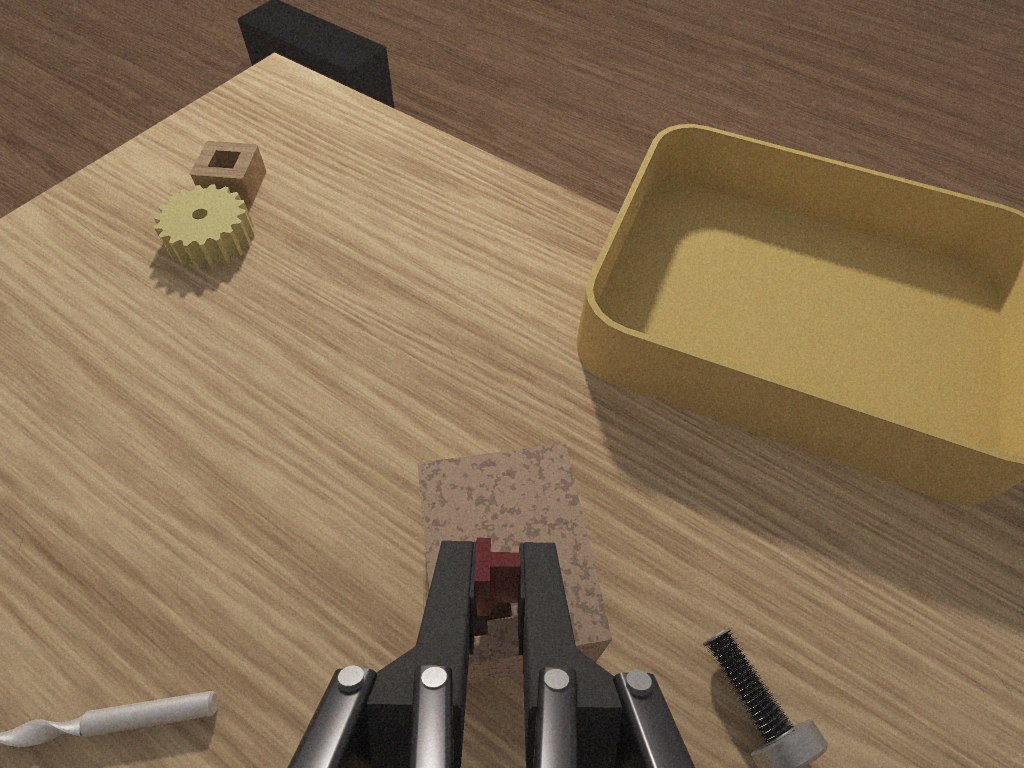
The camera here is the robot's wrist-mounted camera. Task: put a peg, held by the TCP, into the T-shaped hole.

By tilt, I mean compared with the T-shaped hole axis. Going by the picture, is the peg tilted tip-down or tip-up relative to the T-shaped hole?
tip-down

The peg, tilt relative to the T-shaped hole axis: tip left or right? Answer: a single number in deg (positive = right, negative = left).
1

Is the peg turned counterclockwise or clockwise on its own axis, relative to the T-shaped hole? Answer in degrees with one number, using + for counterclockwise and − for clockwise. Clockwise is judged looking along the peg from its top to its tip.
-10

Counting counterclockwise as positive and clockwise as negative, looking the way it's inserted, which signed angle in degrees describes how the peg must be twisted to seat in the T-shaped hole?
10°

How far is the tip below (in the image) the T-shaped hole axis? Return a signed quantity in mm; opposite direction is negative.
-3
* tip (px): (497,596)
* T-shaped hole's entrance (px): (489,610)
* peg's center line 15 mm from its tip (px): (497,575)
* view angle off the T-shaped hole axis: 14°
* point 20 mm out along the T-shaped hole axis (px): (489,588)
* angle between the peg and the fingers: 59°
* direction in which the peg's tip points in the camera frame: [-0.02, 0.59, 0.81]

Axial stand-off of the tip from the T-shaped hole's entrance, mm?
Hard to tell from nearly end-on: about 0 to 9 mm. A side view would help.
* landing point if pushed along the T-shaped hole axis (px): (497,599)
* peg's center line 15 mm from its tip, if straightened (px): (498,578)
